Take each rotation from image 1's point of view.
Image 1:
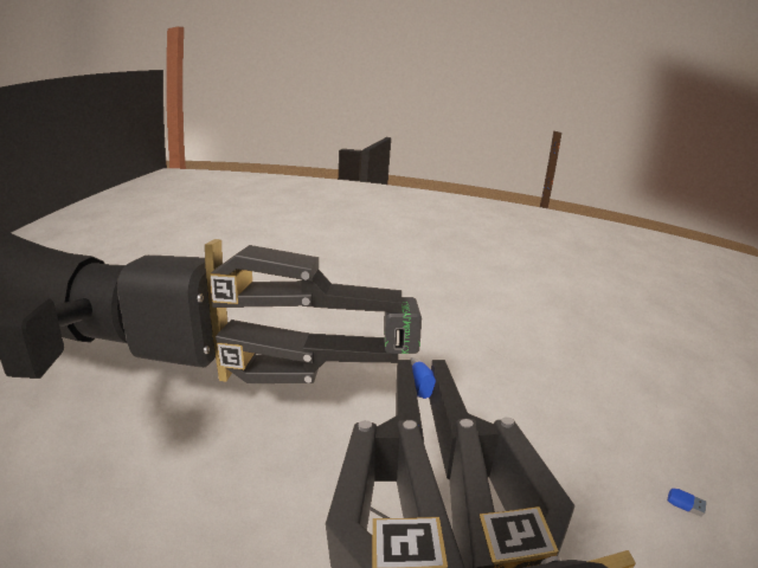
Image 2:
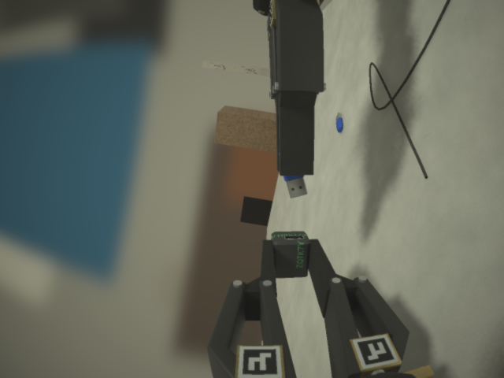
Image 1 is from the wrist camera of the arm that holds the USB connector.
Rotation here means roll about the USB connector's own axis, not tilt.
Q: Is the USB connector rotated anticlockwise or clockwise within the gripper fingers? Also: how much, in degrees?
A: clockwise, 15°
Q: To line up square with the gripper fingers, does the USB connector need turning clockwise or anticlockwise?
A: anticlockwise
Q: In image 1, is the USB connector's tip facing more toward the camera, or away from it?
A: away
